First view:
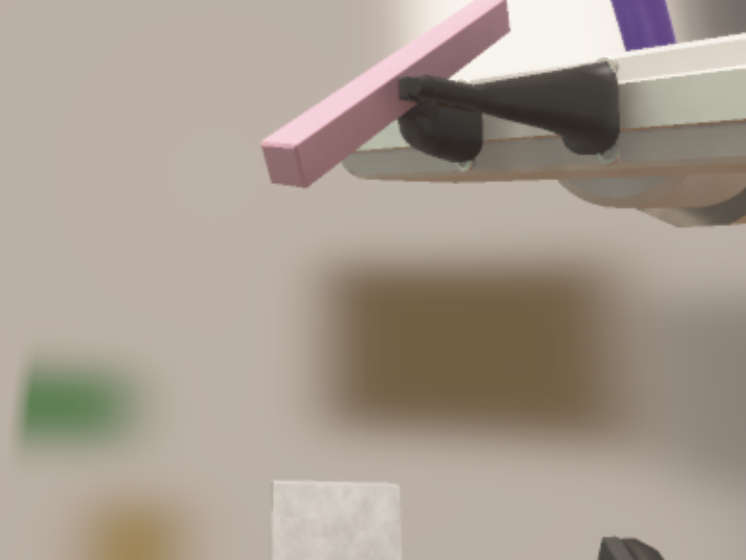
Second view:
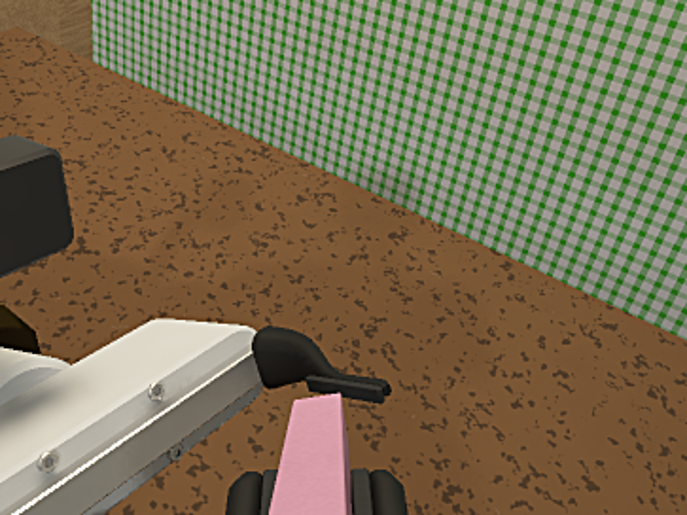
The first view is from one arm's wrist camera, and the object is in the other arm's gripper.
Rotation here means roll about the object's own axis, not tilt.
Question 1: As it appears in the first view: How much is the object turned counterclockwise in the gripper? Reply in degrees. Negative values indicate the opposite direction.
-8.1

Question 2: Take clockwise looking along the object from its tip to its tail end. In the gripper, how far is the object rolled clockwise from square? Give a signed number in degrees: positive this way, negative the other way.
8.1
